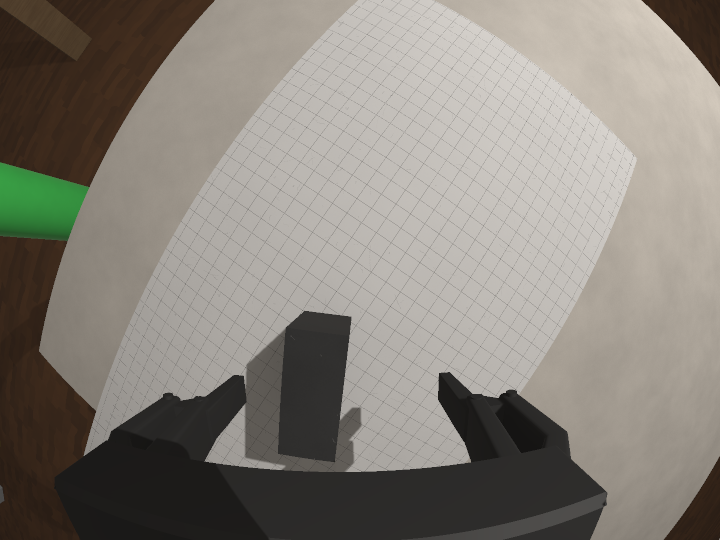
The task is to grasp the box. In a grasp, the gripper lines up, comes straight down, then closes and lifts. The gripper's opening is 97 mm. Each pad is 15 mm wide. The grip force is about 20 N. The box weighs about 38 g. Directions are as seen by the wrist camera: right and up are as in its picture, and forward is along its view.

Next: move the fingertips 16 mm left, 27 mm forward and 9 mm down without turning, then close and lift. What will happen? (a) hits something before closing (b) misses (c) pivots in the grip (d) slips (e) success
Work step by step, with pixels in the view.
Open fingertips: [236, 386] and [400, 387]
Their height above the table: 45 mm
Way in: clear.
The fingers overlap it by 17 mm from their tips.
Width at the pads: 34 mm
Once gripped, the pads press on it about 5° from head-on.
Weight: about 38 g
Center of mass: [317, 380], 0 mm horizontally from the middle of where it's gripped
The pads can hold that.
Answer: e

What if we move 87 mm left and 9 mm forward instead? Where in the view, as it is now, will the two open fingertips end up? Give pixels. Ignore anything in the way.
[124, 367] and [268, 379]

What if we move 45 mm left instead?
[171, 380] and [348, 388]
